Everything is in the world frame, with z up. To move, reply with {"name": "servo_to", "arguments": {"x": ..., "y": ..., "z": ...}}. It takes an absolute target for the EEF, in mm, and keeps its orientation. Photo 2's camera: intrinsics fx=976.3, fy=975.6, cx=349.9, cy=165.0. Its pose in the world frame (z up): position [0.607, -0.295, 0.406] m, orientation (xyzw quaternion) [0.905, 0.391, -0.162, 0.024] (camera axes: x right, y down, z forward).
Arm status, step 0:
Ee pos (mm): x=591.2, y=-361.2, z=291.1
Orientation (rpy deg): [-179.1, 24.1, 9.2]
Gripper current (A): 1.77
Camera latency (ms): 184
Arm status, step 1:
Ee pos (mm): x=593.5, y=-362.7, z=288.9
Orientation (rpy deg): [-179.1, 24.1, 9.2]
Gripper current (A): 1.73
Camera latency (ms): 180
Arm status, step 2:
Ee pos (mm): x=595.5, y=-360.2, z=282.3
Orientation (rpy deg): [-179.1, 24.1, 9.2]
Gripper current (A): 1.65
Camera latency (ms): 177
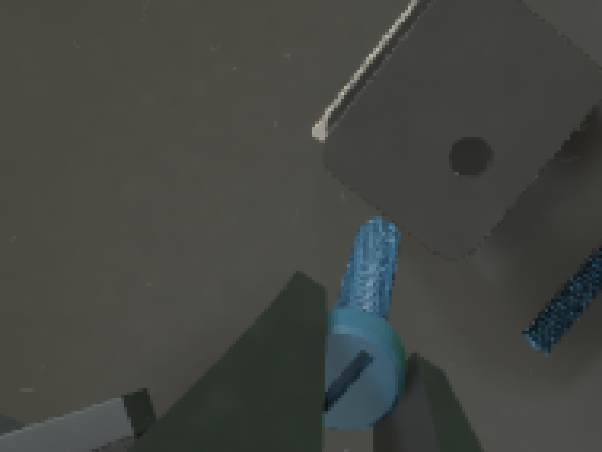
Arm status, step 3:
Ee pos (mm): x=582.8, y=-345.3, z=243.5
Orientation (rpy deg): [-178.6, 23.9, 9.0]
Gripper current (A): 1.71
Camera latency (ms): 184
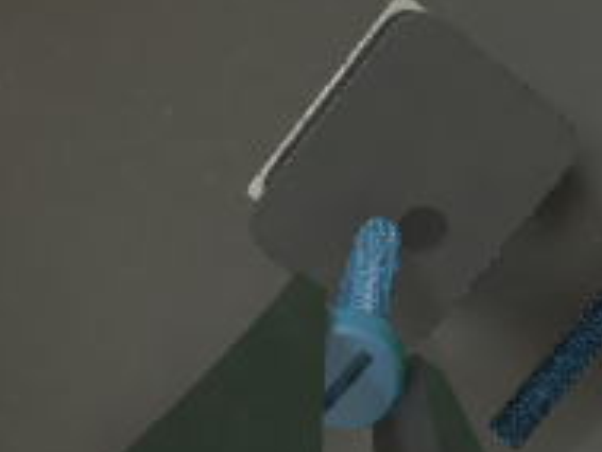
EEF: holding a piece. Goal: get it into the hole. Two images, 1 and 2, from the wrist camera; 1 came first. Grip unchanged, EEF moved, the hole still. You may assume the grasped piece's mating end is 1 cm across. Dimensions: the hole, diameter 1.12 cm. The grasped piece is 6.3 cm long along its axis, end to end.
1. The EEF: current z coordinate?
243.5

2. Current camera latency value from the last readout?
184 ms

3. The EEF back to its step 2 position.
{"name": "servo_to", "arguments": {"x": 595.5, "y": -360.2, "z": 282.3}}

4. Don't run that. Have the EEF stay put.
{"name": "servo_to", "arguments": {"x": 582.8, "y": -345.3, "z": 243.5}}
